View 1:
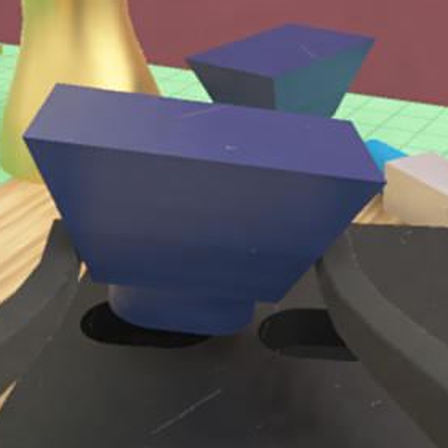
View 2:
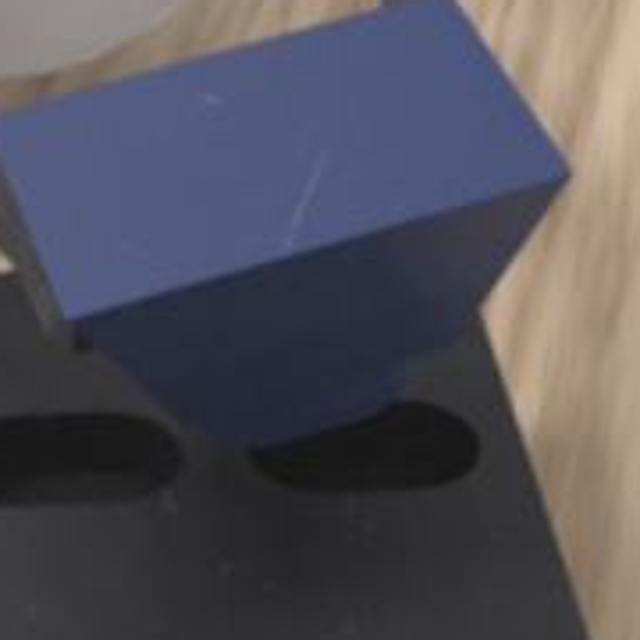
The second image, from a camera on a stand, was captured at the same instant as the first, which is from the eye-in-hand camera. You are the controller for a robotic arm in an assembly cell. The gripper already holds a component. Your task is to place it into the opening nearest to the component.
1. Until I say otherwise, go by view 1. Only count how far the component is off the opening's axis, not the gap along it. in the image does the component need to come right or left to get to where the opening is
left
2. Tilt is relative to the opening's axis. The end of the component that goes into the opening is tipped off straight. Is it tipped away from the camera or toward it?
toward
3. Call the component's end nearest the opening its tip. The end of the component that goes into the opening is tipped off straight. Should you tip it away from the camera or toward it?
away
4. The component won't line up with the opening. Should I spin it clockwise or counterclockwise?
Spin it 10.6° clockwise.
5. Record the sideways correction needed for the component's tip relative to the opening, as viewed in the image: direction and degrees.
Right, 10.1°
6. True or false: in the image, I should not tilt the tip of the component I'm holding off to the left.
True
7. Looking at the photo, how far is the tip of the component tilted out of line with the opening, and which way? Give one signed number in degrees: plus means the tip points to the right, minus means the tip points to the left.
-10.1°
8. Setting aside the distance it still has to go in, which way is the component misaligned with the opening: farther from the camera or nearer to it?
Nearer
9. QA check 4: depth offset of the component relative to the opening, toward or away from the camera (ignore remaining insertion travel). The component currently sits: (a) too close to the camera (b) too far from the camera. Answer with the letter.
a
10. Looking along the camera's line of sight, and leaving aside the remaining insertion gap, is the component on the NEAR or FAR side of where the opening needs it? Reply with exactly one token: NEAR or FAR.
NEAR
